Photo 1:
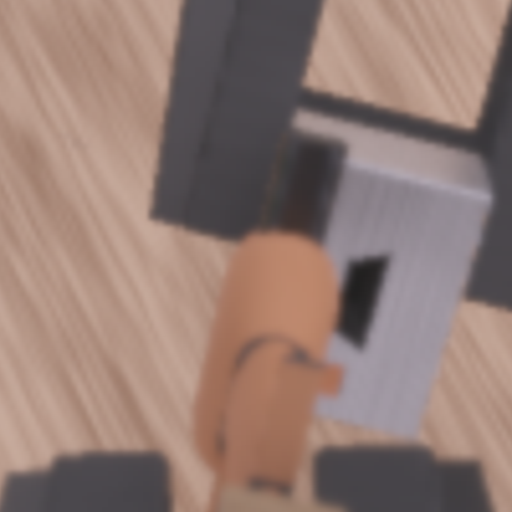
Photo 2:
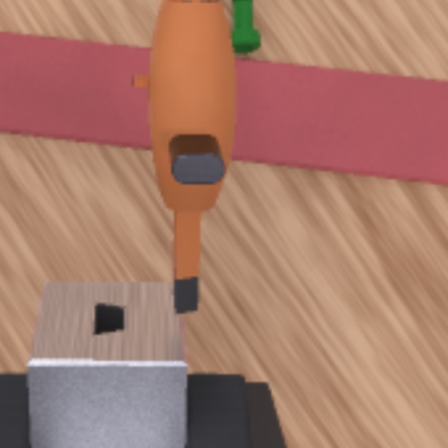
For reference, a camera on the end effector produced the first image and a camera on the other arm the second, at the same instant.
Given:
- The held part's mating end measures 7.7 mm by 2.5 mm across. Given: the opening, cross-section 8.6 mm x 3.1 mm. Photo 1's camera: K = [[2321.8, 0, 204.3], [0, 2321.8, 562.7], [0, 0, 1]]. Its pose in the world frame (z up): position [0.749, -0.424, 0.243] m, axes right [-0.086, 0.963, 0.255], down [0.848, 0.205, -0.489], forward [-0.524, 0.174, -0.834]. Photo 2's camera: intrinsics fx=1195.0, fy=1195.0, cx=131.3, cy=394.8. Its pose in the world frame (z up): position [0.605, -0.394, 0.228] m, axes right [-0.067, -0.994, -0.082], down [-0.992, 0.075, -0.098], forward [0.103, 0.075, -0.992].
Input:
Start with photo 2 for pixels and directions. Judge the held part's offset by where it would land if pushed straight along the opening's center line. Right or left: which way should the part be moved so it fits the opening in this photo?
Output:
left
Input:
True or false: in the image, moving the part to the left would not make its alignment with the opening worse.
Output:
True
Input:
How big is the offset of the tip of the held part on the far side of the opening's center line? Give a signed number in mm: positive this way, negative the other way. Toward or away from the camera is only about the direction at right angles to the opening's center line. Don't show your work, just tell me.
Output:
-2.1
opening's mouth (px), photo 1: [358, 299]
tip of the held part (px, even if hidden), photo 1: [267, 261]
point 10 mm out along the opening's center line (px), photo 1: [362, 338]
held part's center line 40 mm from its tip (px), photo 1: [260, 449]
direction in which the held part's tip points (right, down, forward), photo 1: [0.04, -0.43, 0.90]
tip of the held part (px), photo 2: [185, 301]
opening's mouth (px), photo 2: [109, 318]
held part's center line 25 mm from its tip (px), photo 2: [191, 70]
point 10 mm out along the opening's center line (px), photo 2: [109, 234]
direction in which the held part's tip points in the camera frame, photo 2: [0.00, 0.89, 0.45]
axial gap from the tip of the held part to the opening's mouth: 3.0 mm
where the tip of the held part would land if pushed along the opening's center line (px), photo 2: [184, 326]
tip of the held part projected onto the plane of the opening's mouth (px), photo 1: [268, 251]
